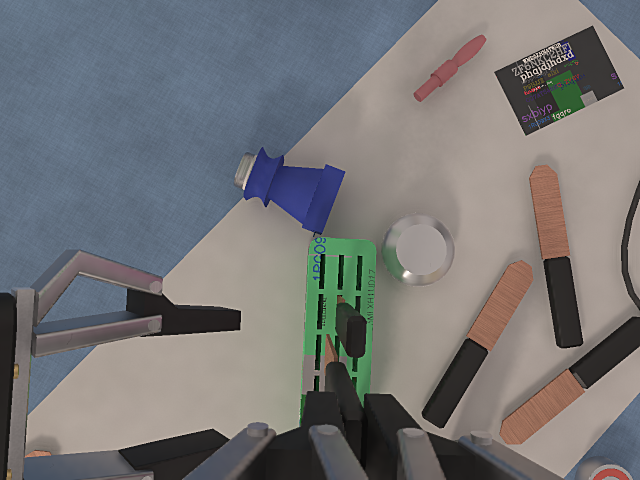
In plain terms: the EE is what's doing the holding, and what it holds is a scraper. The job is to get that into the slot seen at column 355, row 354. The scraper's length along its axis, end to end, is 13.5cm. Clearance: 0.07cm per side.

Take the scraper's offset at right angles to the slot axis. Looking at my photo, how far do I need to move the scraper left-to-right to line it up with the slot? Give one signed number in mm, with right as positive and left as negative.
+20 mm

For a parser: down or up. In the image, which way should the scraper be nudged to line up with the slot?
down

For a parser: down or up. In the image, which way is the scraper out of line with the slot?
up

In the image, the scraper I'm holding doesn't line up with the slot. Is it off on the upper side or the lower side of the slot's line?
upper
